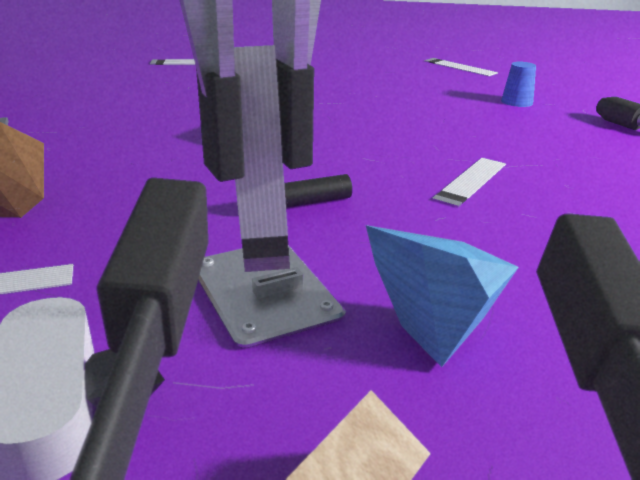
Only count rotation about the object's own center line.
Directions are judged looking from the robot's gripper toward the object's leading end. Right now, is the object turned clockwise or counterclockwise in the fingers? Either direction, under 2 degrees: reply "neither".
Clockwise
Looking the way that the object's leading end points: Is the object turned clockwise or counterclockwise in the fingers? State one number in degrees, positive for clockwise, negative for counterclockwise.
22
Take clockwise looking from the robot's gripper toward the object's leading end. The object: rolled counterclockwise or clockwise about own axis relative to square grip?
Clockwise
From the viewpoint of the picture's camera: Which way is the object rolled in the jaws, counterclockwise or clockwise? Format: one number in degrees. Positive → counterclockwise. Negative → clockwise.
-22
